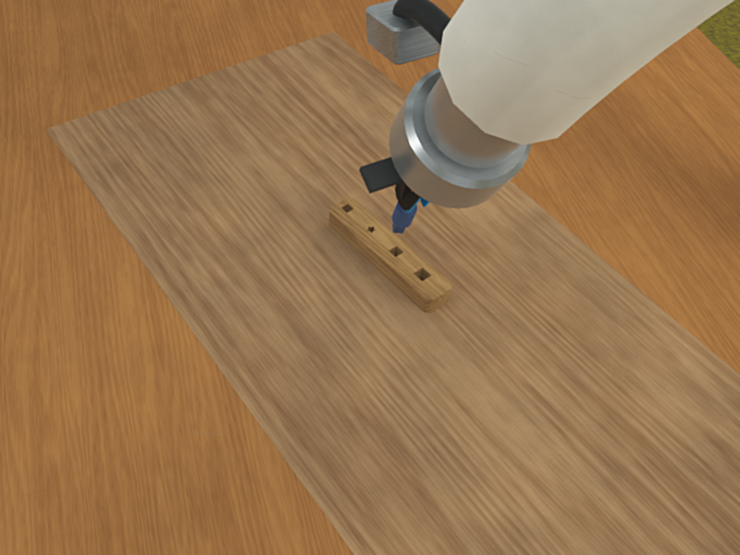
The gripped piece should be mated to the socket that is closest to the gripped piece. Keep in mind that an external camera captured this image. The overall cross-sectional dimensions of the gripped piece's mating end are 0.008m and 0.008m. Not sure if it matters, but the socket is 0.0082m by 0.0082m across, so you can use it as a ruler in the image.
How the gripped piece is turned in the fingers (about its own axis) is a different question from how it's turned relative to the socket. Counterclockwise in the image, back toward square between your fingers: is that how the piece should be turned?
Yes
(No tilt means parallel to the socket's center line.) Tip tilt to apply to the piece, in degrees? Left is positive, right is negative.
-10°
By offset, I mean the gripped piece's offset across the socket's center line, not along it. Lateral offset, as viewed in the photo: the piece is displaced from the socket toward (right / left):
Left
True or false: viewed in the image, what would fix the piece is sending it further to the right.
True
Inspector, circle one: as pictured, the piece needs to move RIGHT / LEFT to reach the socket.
Right
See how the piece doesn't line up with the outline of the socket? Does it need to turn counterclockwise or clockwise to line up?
counterclockwise
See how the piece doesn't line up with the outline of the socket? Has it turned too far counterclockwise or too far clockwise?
clockwise
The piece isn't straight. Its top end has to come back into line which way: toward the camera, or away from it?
away
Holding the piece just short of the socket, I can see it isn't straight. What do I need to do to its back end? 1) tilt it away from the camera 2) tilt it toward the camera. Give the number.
1
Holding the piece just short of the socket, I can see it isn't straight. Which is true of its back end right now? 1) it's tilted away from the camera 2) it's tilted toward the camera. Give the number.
2
